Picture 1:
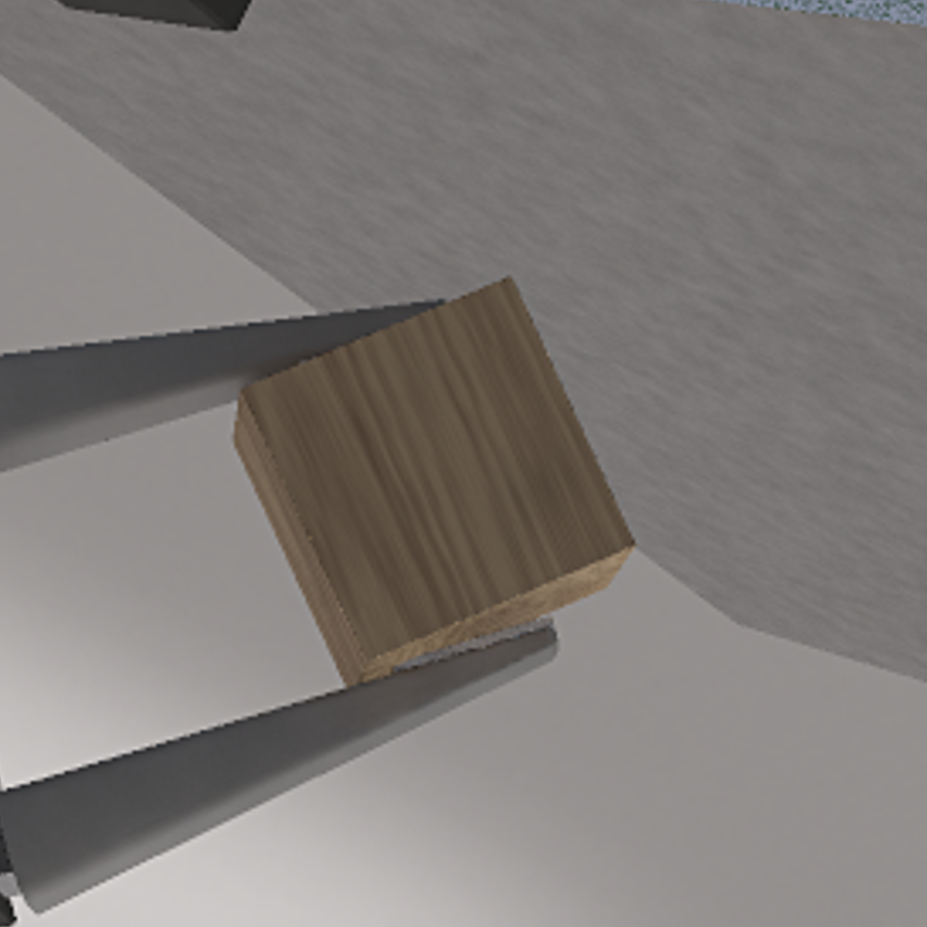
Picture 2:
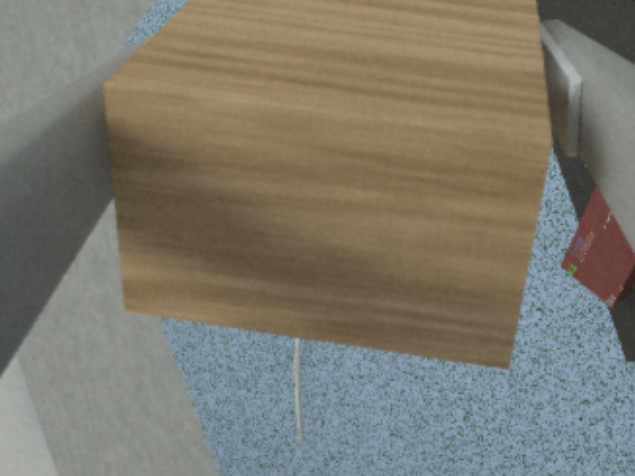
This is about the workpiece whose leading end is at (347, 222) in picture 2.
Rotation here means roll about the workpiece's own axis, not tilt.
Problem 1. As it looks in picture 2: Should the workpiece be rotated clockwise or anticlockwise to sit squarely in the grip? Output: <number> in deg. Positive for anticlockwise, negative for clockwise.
9
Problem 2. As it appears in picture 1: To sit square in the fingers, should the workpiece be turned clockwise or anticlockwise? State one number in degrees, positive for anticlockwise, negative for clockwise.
-9
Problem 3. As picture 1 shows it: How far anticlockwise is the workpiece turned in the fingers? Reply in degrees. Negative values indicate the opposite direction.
9
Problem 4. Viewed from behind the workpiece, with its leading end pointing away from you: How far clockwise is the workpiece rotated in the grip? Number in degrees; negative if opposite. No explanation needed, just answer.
9
